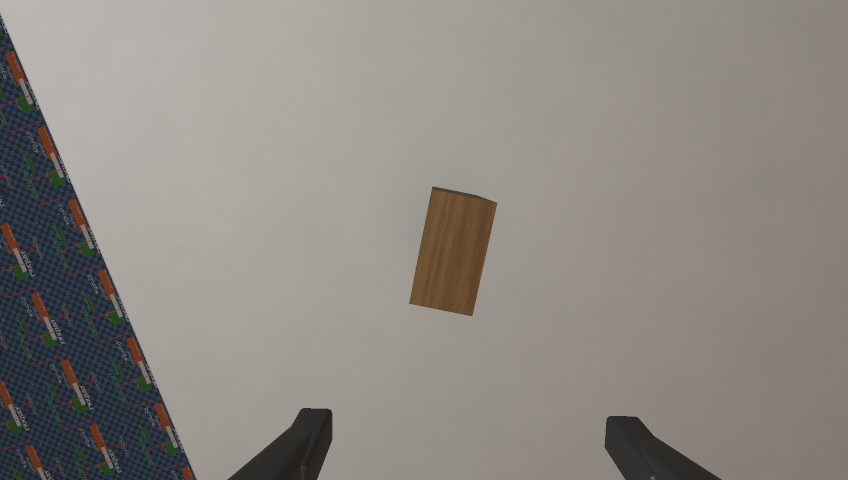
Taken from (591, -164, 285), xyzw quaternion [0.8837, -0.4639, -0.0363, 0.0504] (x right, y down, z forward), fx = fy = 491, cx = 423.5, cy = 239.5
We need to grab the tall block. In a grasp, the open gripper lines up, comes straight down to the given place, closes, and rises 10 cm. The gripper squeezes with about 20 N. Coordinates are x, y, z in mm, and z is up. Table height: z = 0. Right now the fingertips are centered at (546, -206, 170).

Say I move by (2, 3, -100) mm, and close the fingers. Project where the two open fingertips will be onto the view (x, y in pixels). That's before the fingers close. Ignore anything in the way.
(374, 305) and (523, 309)

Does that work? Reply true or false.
false

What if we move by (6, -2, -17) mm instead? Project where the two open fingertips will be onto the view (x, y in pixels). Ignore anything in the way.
(363, 380) and (602, 386)

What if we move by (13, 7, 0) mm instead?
(337, 366) and (613, 372)
